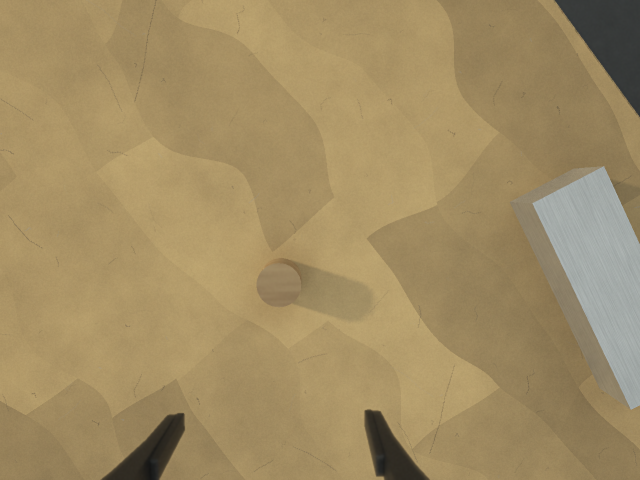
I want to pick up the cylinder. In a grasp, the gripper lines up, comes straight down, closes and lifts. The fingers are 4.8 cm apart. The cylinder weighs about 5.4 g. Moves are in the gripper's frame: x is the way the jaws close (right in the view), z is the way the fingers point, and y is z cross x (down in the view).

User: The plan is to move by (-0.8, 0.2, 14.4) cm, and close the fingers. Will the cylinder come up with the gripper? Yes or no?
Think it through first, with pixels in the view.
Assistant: Open fingertips: (234, 305) and (321, 304)
Their height above the table: 1.1 cm
Way in: clear.
The fingers overlap it by 0.9 cm from their tips.
They only catch its edge, so the first finger pushes it aside.
Answer: No

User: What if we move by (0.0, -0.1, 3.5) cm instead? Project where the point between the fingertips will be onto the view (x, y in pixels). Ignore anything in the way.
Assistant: (282, 370)

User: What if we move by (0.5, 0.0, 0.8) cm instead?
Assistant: (294, 405)

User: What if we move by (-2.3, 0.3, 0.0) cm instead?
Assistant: (189, 430)

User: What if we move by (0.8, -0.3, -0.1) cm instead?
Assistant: (303, 411)

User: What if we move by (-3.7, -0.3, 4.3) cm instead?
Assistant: (176, 359)

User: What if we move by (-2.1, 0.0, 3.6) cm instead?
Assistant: (220, 372)
